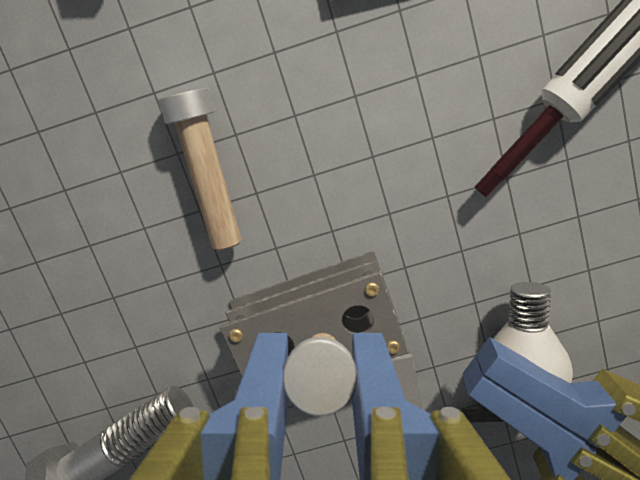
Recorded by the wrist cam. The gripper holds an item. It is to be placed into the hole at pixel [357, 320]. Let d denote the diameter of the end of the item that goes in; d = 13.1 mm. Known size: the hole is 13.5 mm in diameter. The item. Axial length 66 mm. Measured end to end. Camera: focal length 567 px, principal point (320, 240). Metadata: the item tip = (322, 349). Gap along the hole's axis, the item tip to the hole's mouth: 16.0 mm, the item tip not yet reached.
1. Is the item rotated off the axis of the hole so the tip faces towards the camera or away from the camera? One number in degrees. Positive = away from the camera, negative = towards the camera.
+21

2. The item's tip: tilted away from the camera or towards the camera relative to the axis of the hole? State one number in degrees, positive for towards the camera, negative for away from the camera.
-21

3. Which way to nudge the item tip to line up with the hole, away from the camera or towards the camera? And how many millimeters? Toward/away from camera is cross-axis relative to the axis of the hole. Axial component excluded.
4 mm towards

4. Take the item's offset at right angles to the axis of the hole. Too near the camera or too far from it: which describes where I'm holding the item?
Too far from it.
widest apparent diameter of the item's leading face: 29 px
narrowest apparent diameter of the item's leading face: 28 px
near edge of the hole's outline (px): (356, 305)
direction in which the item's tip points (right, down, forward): [0.02, 0.07, 1.00]
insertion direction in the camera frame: [0.00, -0.29, 0.96]
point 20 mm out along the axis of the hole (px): (361, 342)
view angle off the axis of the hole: 25°
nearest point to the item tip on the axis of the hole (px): (360, 337)
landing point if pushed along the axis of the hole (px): (322, 331)
